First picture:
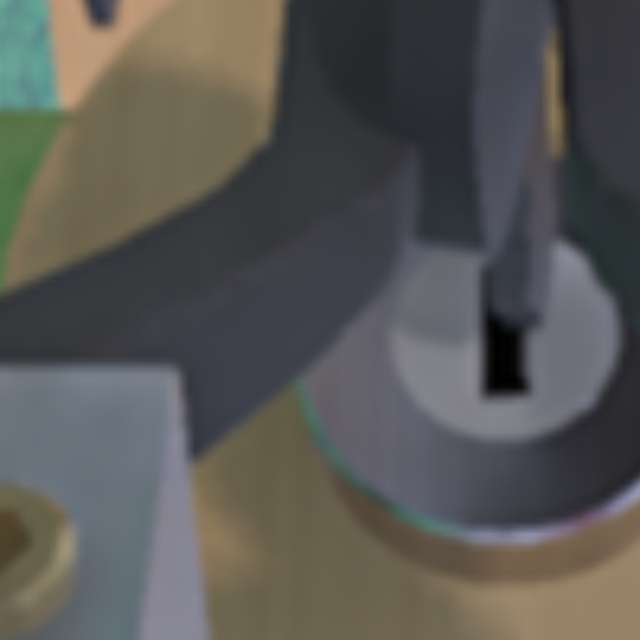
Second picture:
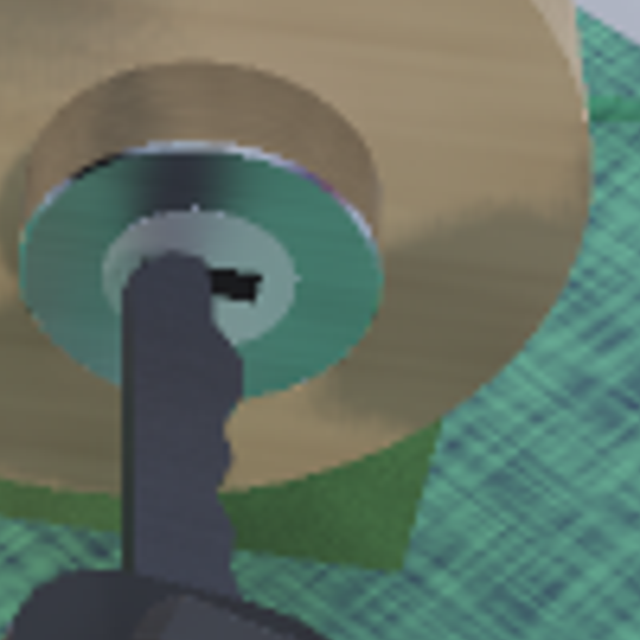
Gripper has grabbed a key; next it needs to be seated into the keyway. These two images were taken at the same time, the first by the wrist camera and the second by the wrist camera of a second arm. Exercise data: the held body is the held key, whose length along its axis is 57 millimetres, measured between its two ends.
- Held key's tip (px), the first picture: (527, 309)
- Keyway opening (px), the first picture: (504, 331)
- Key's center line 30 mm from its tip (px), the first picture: (509, 92)
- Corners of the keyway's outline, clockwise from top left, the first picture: (479, 267), (527, 266), (530, 398), (480, 399)
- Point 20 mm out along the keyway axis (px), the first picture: (491, 188)
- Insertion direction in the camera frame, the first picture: [0.06, 0.52, 0.85]
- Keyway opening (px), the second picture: (198, 279)
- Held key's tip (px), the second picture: (181, 265)
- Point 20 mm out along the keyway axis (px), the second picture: (192, 481)
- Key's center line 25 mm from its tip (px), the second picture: (186, 524)
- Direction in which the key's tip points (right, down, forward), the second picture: [0.10, -0.60, 0.79]
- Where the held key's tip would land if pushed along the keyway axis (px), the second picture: (181, 263)
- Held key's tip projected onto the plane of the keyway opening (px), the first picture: (527, 310)
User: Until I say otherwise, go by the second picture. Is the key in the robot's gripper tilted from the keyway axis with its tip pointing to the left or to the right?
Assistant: Left
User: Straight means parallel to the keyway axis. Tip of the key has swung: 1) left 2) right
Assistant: 1
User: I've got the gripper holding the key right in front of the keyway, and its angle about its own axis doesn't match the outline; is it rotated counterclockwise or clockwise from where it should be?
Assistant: It's rotated 11° clockwise from where it should be.
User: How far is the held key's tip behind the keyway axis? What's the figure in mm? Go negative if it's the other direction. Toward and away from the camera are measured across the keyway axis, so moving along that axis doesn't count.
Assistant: -1.6
